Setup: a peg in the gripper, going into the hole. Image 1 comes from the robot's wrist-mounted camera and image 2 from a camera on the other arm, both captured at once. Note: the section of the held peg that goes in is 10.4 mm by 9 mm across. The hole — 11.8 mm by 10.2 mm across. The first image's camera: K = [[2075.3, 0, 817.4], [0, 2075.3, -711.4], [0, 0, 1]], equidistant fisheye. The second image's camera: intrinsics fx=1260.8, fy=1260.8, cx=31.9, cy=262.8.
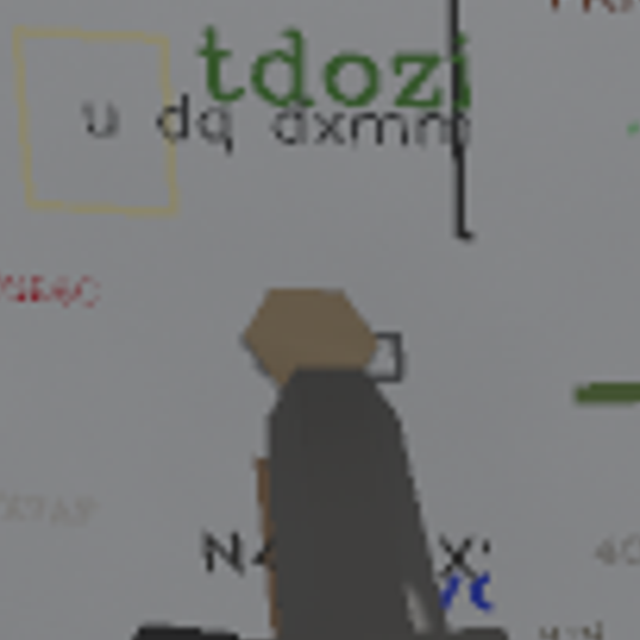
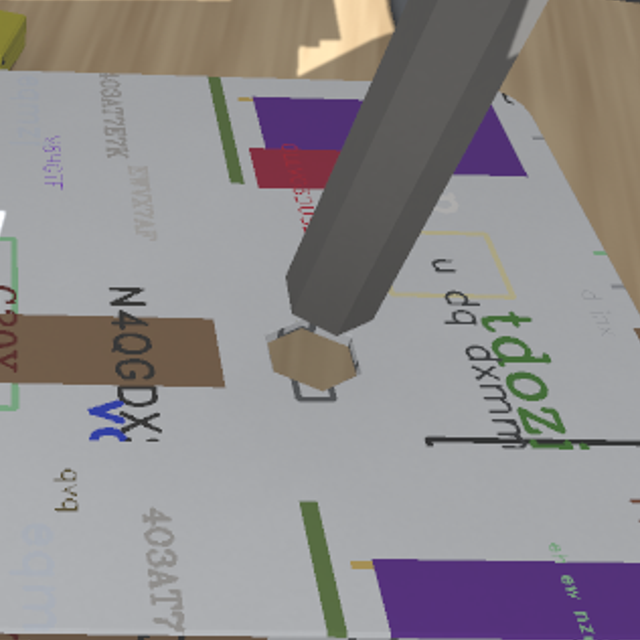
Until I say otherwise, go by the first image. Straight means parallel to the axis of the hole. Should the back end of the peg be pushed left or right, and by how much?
Left, 7°
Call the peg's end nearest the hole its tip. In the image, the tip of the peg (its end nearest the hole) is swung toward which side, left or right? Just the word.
left
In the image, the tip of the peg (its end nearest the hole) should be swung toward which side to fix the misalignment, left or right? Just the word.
right
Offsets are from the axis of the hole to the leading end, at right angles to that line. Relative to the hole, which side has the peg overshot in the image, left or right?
Right
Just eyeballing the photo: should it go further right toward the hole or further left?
It should go further left.
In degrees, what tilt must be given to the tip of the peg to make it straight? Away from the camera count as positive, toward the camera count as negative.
-7°
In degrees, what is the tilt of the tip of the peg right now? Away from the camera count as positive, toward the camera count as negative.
+7°
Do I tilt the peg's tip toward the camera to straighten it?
Yes.
